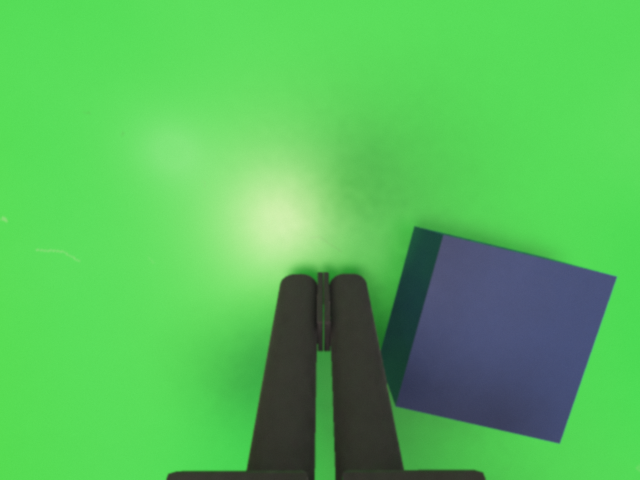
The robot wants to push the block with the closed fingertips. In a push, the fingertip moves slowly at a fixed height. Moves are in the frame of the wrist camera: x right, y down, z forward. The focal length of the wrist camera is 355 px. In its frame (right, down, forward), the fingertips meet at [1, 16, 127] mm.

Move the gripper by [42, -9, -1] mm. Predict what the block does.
It slides, and turns clockwise by about 25° (seen from above).

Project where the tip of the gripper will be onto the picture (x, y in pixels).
[440, 260]
